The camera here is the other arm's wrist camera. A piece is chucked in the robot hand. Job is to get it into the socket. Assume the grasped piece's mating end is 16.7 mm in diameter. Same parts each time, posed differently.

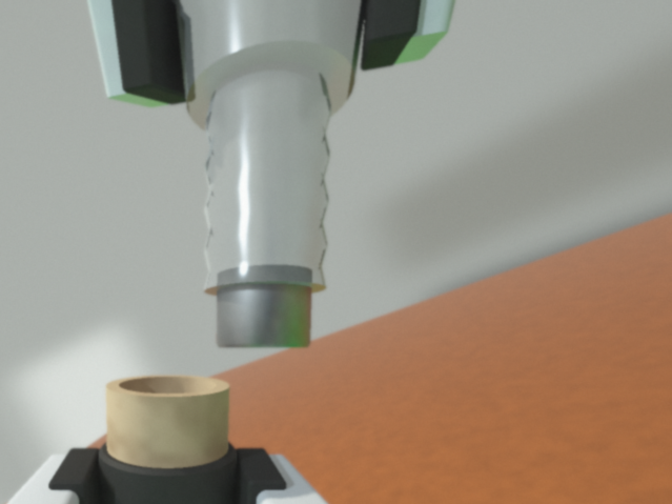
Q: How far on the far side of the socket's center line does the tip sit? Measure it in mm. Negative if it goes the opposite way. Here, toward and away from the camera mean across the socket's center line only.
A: 5
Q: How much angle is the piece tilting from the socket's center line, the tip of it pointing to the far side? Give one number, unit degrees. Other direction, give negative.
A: -5
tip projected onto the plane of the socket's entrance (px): (260, 381)

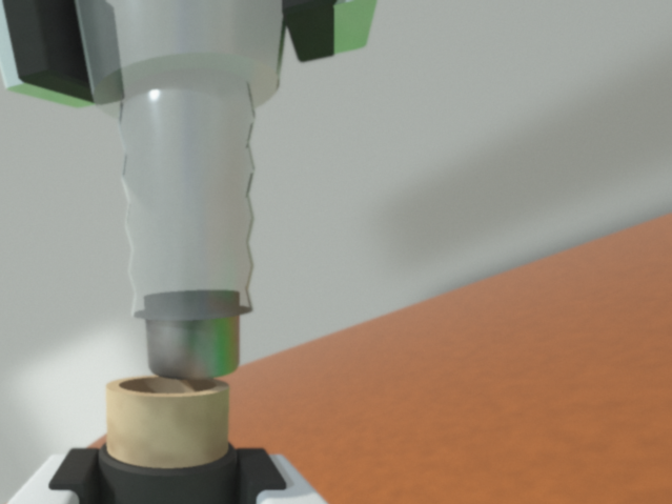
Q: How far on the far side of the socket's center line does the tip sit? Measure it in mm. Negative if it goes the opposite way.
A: 3
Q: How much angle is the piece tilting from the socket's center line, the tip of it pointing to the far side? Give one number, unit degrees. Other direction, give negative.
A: 7
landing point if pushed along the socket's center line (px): (193, 381)

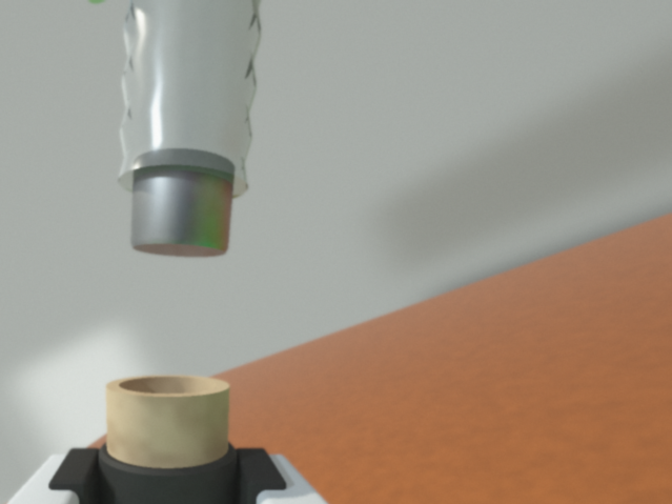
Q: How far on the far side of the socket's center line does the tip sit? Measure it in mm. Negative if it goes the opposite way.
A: 1
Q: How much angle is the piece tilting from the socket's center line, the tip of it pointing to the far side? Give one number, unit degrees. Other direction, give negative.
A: 1
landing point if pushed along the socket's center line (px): (178, 383)

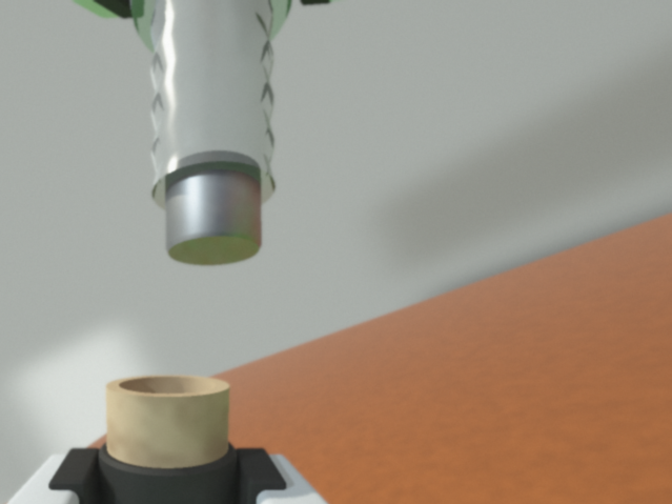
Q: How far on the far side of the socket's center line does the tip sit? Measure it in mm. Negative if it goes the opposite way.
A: 3
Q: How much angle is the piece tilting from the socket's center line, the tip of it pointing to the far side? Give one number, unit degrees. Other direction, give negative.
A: -10
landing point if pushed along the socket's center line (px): (211, 381)

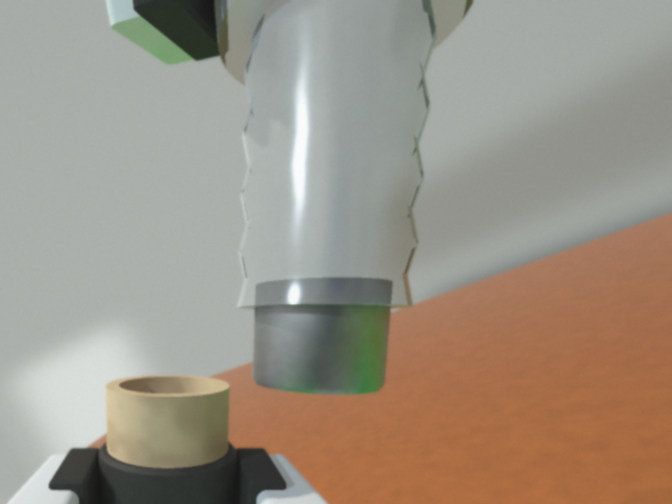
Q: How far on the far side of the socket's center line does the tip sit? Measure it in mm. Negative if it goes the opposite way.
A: -13
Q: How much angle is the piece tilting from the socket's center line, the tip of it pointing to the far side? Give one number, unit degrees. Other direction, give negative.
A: -2
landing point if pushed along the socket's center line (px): (313, 405)

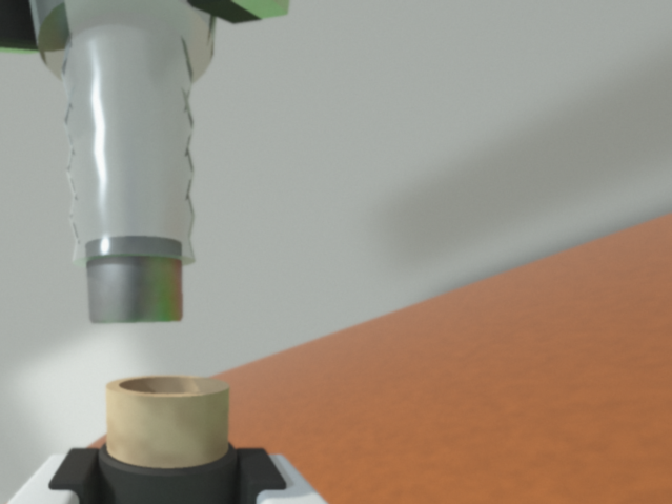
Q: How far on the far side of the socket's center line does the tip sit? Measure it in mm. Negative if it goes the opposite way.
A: 3
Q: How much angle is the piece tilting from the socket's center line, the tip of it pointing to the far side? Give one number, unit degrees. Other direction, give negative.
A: -1
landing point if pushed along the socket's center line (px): (137, 381)

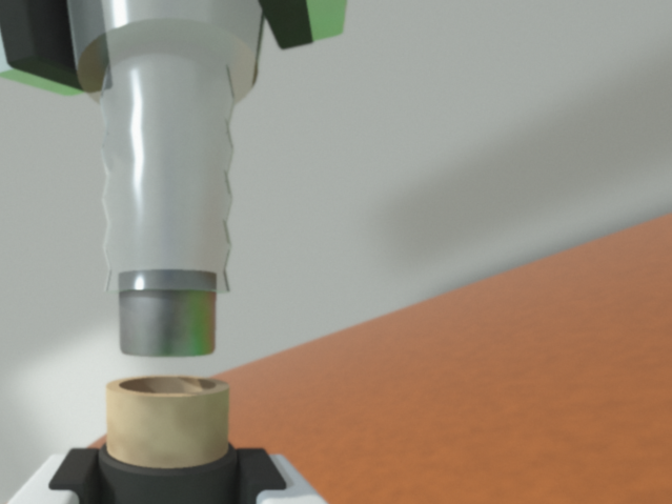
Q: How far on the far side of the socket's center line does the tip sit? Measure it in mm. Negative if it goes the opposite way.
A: 0
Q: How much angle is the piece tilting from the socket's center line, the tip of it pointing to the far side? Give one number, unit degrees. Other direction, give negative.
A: 0
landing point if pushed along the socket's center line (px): (167, 384)

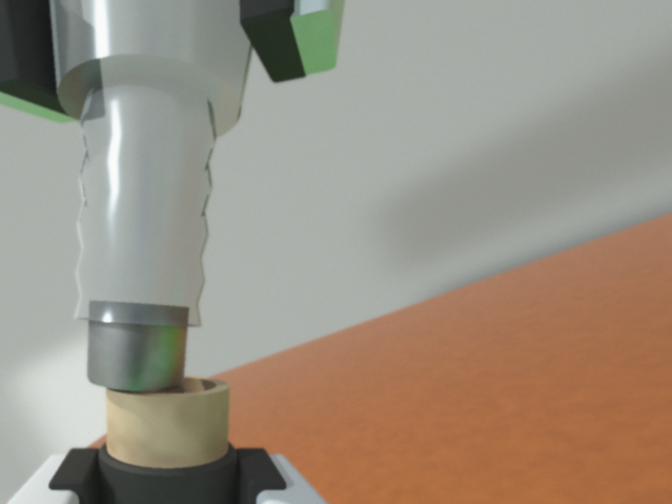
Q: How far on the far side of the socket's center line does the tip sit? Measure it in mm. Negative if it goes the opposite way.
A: -1
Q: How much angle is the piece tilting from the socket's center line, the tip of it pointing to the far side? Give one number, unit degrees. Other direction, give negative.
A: 0
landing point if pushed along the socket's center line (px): (135, 385)
